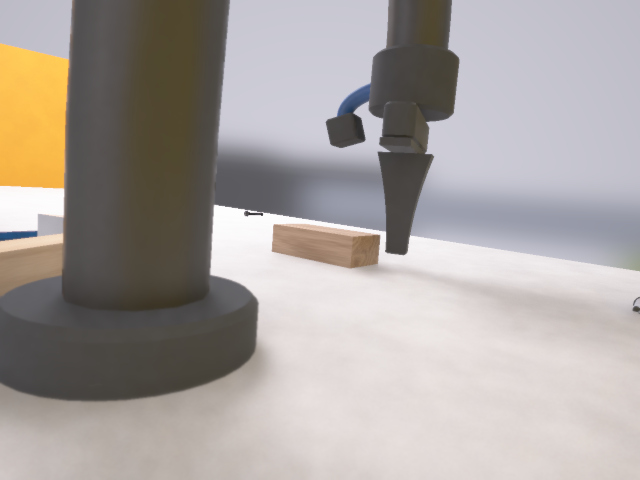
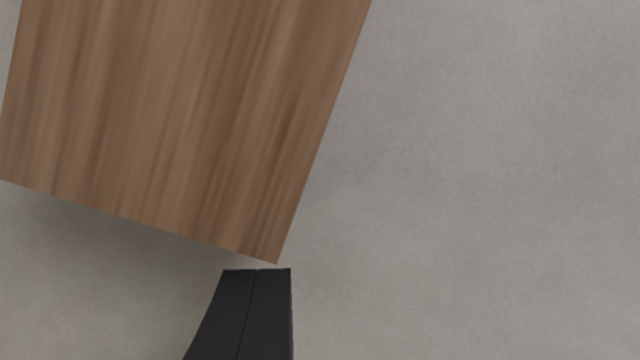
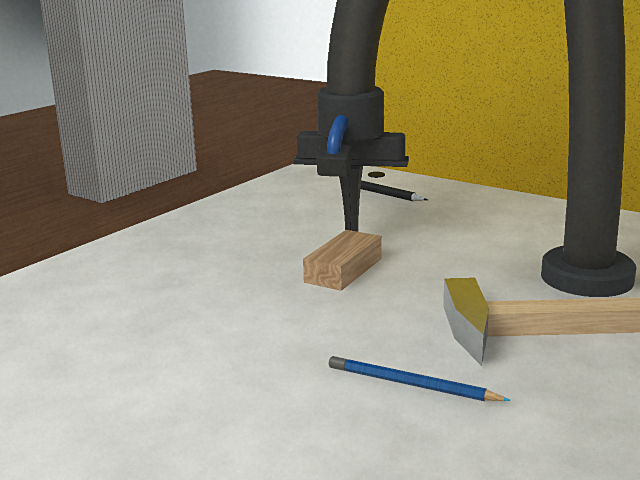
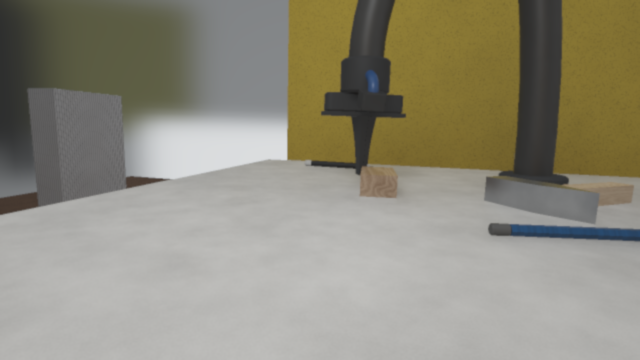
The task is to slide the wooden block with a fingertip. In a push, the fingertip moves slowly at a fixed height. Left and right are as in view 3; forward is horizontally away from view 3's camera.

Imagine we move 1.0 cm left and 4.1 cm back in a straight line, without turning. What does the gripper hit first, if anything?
The wooden block
